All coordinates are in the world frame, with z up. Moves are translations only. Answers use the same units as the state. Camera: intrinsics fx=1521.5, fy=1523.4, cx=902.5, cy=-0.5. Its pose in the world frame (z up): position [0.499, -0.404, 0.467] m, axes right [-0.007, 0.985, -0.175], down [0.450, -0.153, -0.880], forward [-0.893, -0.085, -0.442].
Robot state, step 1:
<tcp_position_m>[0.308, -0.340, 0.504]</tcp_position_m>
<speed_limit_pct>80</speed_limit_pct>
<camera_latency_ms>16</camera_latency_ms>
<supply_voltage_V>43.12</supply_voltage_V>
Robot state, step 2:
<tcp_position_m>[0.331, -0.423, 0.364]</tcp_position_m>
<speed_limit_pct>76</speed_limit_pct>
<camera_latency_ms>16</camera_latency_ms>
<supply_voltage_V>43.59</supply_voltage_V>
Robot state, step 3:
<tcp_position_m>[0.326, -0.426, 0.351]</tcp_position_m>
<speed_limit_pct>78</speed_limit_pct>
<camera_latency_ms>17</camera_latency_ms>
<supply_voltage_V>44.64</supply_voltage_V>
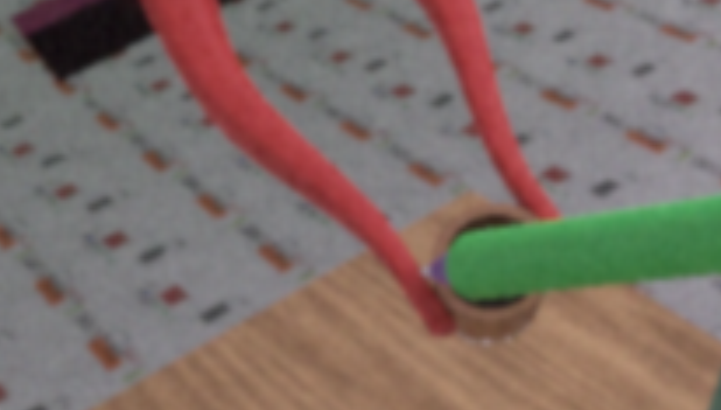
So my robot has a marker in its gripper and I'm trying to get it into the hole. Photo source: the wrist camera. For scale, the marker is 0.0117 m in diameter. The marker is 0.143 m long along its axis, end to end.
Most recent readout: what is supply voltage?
44.64 V
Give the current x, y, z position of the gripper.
[0.326, -0.426, 0.351]
